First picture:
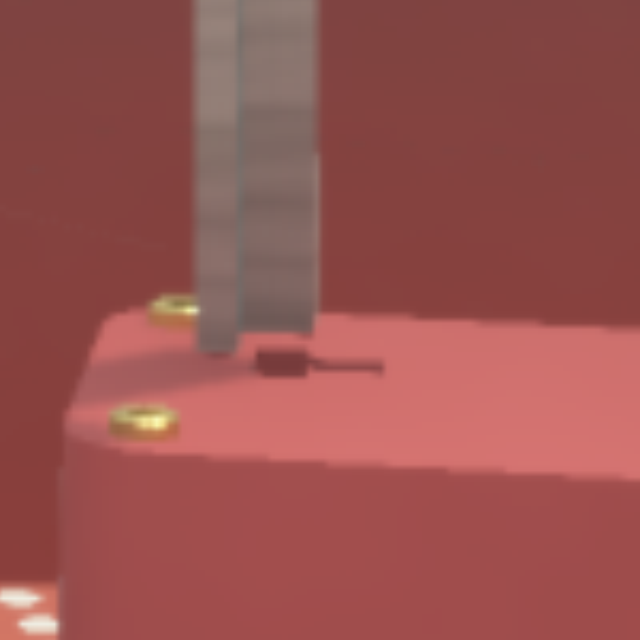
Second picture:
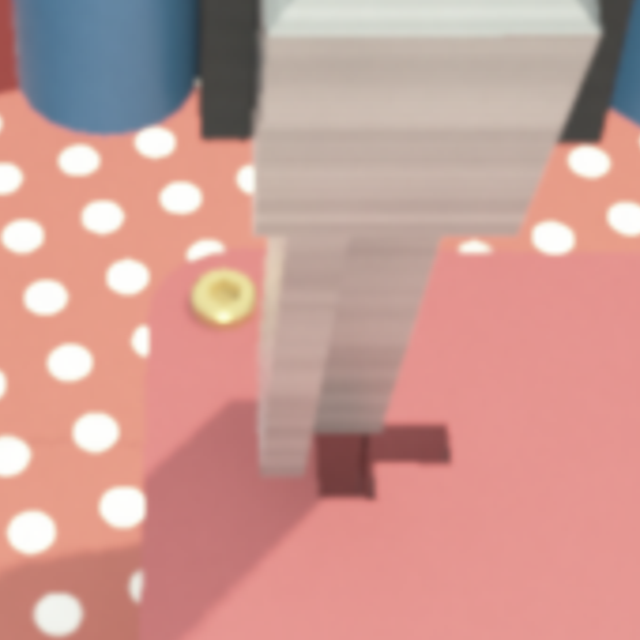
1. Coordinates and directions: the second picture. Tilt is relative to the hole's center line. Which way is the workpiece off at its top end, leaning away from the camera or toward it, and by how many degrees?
Toward the camera, 20°
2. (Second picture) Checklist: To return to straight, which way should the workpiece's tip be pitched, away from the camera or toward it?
The tip should be pitched 20° toward the camera.
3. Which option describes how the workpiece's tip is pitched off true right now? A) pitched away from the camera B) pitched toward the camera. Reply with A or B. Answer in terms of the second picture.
A
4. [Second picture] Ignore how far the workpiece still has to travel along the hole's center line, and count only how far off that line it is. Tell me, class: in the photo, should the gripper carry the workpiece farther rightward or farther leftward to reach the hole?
It should carry it farther rightward.
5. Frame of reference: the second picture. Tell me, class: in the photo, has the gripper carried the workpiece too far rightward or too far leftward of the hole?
It has carried it too far leftward.
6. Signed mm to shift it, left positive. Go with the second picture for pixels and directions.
-4.4 mm
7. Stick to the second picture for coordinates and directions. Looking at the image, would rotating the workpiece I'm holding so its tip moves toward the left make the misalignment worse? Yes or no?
Yes
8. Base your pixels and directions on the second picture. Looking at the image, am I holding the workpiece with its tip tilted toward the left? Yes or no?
Yes
